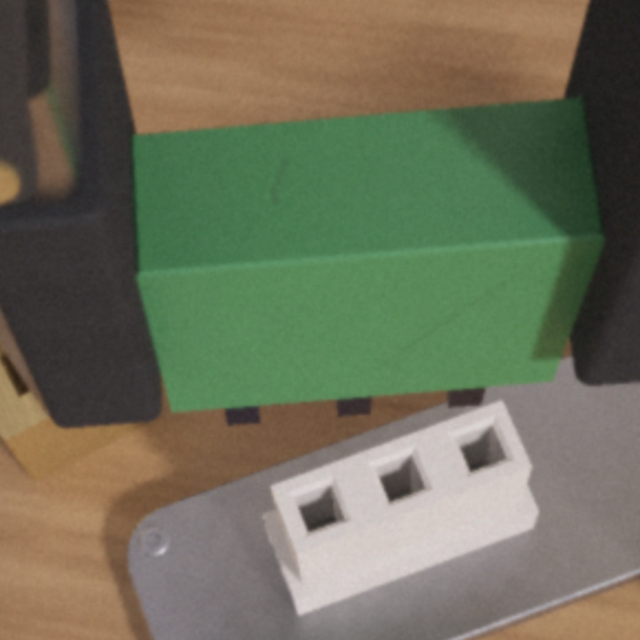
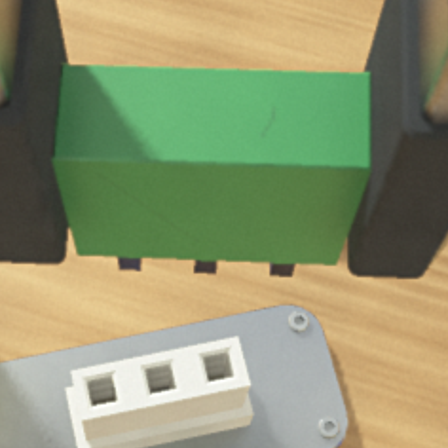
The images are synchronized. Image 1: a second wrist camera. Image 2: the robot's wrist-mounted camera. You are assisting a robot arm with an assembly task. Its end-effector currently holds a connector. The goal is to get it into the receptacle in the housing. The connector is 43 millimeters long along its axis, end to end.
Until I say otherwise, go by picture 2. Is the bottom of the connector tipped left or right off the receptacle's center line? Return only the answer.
right

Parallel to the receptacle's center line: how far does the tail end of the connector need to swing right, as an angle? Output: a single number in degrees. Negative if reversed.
2.4

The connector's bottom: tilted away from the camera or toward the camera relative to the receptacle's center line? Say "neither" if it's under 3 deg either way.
neither

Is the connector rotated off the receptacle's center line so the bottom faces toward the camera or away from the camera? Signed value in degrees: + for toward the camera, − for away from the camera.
-1.2

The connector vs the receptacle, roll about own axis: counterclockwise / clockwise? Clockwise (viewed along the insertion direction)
clockwise

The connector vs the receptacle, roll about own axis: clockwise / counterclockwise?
clockwise

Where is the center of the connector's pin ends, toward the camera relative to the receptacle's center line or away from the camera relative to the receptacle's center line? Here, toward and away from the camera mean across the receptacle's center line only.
away
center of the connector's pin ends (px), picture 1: [352, 400]
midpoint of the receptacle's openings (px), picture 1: [400, 476]
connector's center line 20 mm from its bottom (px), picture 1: [356, 315]
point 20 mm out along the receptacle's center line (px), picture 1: [401, 423]
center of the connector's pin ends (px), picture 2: [205, 263]
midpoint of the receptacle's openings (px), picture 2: [160, 377]
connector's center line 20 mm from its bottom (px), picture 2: [208, 204]
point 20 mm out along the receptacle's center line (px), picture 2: [162, 343]
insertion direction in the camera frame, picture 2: [-0.01, 0.29, 0.96]
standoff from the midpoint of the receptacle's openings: 0.0428 m
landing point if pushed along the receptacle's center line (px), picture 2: [192, 353]
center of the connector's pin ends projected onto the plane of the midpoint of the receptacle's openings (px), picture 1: [359, 519]
